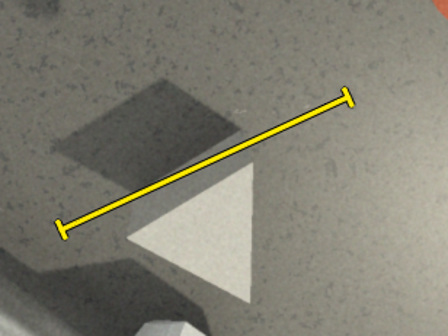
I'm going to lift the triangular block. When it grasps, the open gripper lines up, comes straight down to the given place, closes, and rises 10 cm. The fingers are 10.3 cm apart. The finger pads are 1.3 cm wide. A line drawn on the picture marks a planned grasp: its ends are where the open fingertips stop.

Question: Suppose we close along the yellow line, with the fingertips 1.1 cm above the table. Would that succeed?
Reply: Yes.
